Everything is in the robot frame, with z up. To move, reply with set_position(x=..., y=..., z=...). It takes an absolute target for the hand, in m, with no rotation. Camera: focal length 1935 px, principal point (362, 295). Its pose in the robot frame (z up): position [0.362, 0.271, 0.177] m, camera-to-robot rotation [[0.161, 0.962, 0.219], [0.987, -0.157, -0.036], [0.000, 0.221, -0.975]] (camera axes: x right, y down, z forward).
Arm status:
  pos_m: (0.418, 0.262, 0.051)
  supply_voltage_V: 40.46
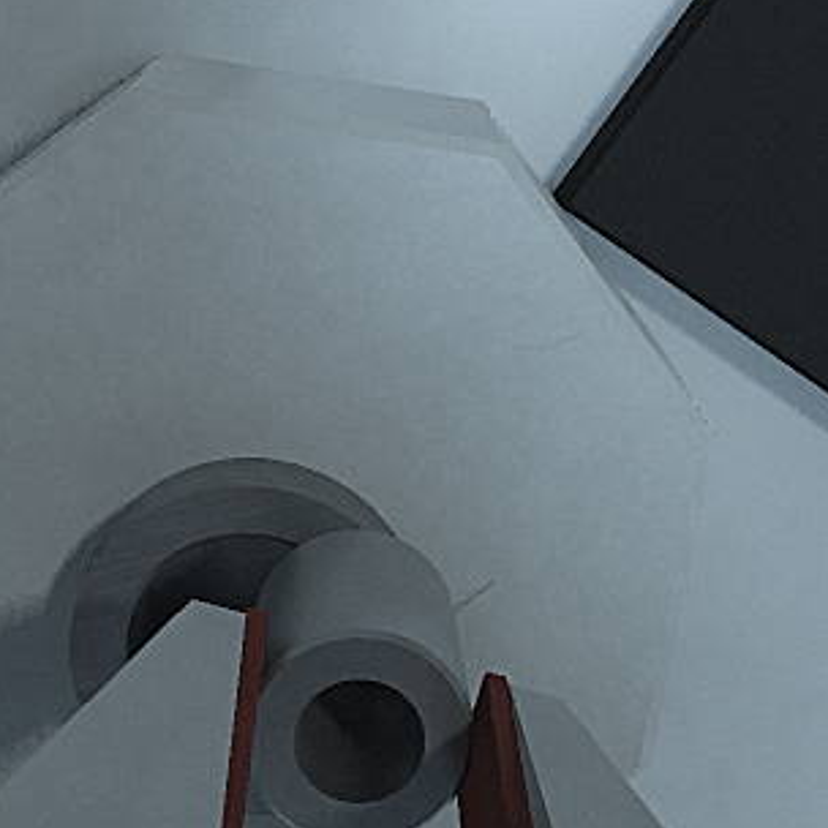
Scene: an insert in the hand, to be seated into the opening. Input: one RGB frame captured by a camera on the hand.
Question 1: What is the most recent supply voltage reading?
40.46 V

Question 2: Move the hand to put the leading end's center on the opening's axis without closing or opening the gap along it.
set_position(x=0.419, y=0.253, z=0.051)
